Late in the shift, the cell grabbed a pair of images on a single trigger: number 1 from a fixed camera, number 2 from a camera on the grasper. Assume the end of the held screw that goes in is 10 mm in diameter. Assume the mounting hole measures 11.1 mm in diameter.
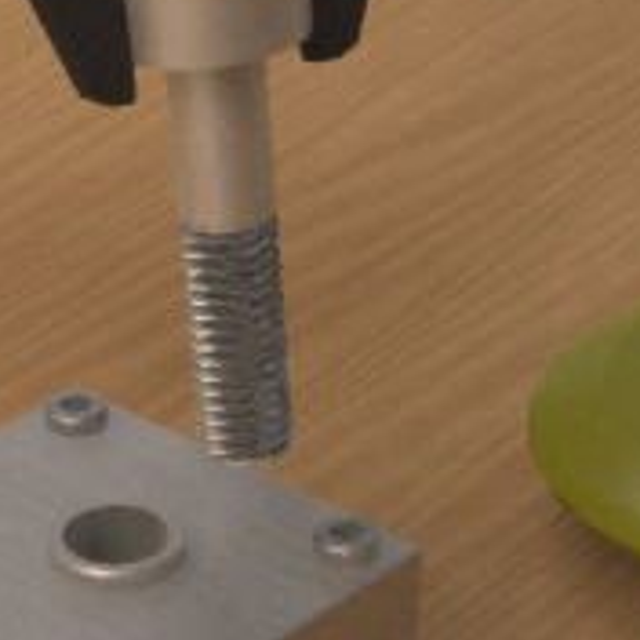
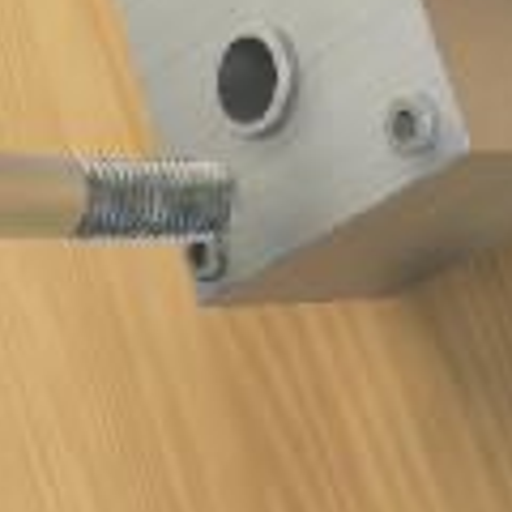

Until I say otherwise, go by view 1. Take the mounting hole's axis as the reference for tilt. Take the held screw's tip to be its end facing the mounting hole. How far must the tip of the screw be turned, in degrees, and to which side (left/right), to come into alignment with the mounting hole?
5 degrees, left
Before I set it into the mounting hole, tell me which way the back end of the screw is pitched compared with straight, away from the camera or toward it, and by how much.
Away from the camera by 7°
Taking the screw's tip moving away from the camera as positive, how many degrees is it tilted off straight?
-7°
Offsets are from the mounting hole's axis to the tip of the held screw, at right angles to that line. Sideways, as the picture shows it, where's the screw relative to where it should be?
Too far right
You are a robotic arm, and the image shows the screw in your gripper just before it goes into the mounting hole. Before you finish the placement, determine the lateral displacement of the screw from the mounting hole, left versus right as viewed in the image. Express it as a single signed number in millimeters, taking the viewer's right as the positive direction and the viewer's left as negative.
+13.5 mm
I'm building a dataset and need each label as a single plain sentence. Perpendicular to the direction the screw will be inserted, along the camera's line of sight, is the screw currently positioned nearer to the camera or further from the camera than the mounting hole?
It is positioned further from the camera.
